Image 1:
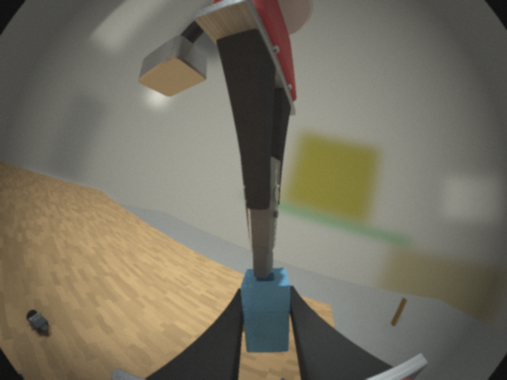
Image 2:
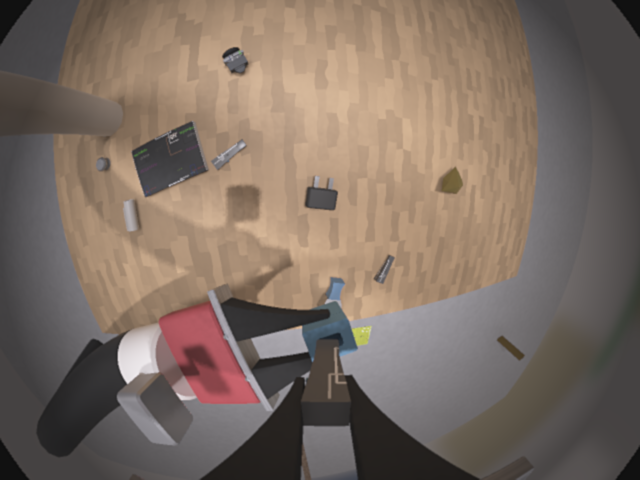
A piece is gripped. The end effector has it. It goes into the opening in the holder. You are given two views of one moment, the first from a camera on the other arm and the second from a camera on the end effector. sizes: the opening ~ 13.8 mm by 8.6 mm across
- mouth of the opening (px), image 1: [265, 276]
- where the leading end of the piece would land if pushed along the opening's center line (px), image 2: [326, 342]
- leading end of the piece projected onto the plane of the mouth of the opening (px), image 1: [263, 277]
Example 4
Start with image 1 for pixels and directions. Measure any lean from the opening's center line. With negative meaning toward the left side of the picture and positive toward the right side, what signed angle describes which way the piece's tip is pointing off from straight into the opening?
-2°
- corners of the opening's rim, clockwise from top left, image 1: [257, 272], [273, 271], [274, 280], [256, 281]
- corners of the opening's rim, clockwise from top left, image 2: [316, 339], [340, 331], [344, 344], [321, 352]
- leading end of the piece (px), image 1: [263, 272]
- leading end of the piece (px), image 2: [327, 344]
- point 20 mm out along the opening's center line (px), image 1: [263, 238]
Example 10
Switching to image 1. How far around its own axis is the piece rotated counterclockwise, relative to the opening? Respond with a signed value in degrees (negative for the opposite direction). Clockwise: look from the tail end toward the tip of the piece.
-17
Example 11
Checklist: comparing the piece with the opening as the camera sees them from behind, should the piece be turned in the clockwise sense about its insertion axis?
No
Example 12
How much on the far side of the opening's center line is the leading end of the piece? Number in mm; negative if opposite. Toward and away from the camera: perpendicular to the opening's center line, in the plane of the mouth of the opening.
-2.0
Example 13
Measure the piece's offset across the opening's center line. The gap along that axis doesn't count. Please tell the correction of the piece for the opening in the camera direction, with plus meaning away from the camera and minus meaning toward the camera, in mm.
+2.0 mm
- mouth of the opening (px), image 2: [330, 342]
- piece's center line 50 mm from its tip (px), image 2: [326, 407]
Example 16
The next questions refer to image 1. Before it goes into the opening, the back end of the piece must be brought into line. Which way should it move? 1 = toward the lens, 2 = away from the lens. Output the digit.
2
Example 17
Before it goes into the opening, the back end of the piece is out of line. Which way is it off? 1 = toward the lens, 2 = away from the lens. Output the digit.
1
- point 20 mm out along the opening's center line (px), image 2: [336, 358]
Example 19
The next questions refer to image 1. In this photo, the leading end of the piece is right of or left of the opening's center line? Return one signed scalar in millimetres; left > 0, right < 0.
0.9
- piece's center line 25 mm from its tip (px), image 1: [262, 223]
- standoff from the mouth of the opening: 3.0 mm
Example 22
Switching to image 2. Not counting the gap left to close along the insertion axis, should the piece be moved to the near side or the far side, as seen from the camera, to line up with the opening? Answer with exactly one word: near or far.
far
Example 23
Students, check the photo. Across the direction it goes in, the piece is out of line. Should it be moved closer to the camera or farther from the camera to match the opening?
Farther
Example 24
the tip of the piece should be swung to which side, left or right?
left
